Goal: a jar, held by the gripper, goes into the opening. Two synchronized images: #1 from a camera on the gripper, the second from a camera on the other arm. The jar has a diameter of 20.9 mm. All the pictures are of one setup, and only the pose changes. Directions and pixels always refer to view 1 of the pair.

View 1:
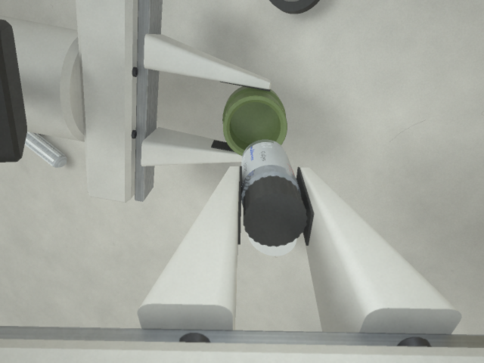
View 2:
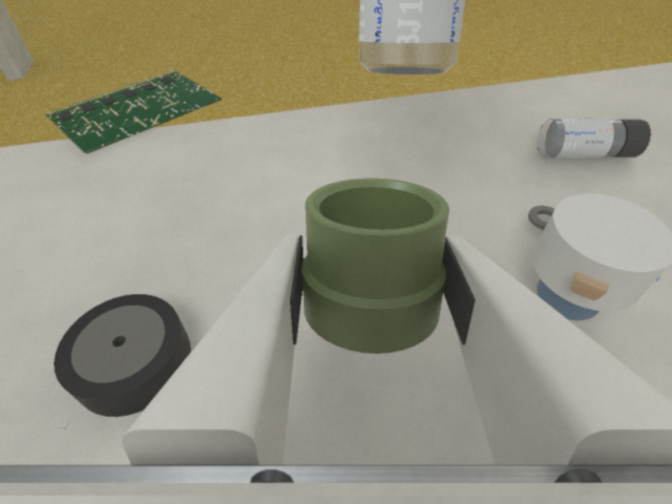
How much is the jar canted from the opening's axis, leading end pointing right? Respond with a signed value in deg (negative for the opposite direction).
-1

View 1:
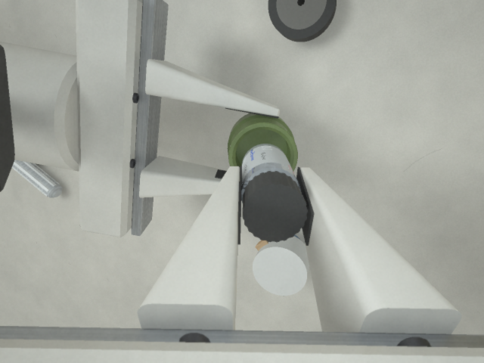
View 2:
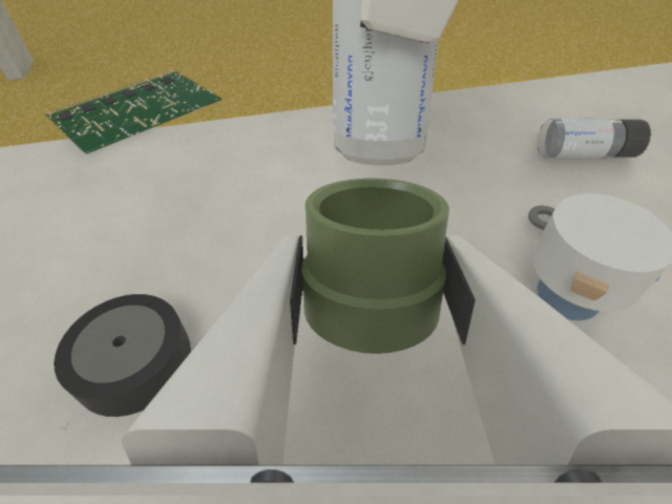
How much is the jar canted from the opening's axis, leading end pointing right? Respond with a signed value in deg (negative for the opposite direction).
0

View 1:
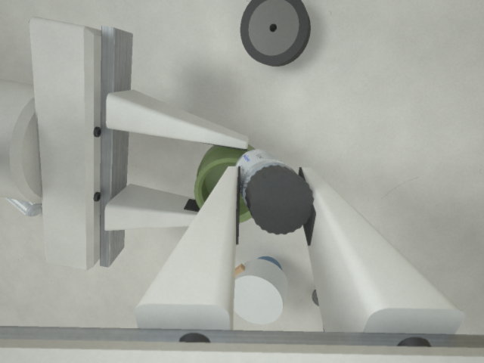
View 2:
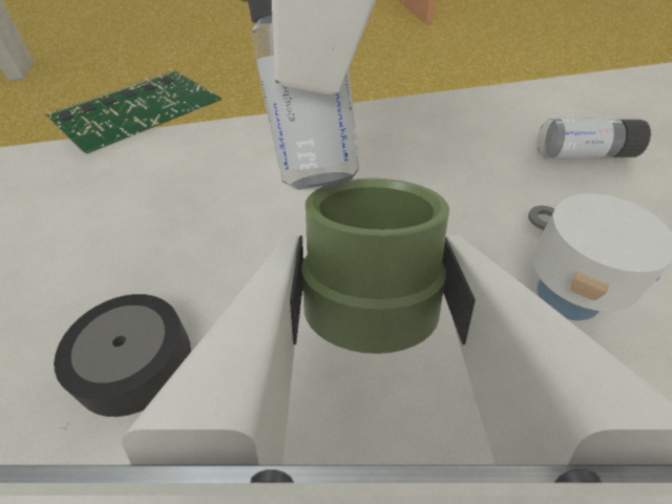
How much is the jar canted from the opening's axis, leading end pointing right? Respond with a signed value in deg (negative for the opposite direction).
-7

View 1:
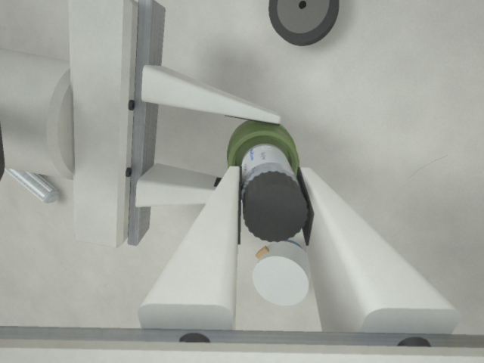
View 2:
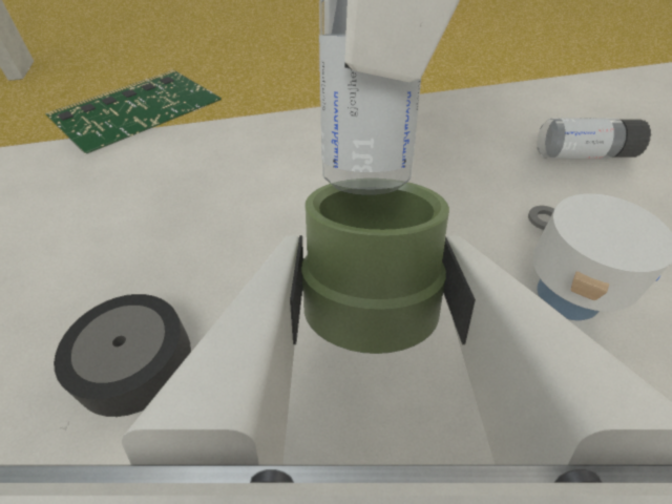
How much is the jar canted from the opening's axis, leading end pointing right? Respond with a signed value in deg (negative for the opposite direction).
0

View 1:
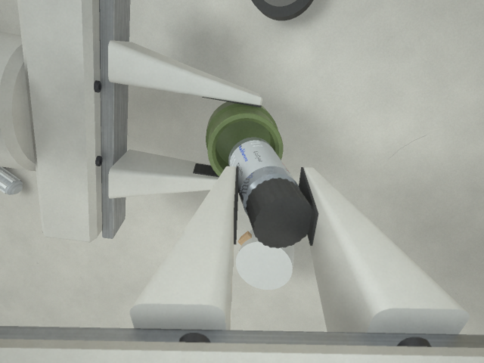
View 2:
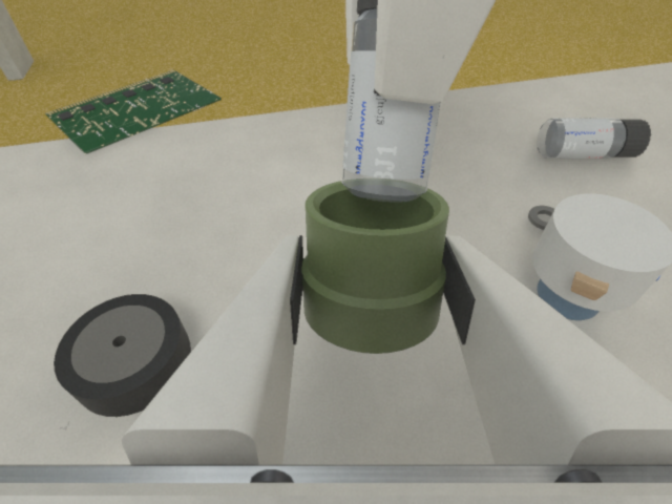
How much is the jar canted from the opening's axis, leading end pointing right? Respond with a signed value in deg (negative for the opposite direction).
-5

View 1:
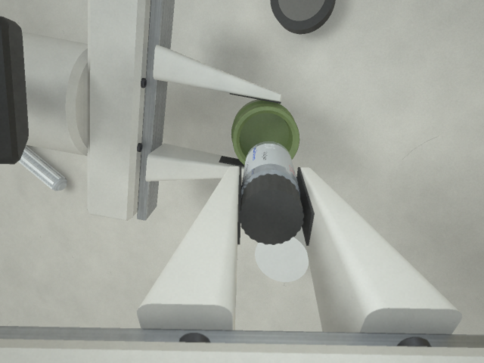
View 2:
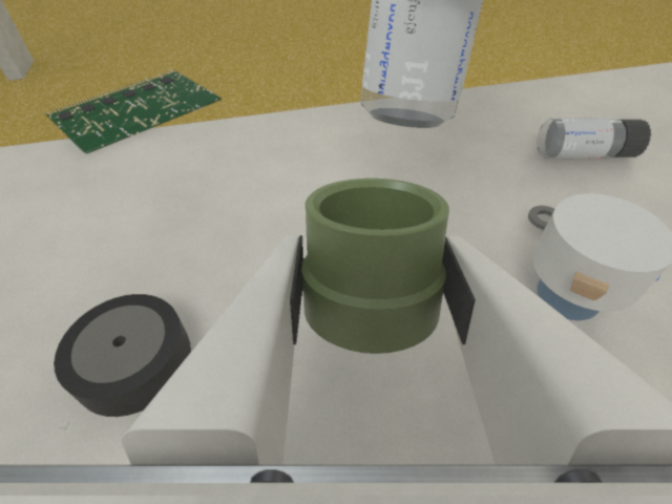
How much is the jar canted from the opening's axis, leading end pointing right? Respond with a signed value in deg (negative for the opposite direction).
3
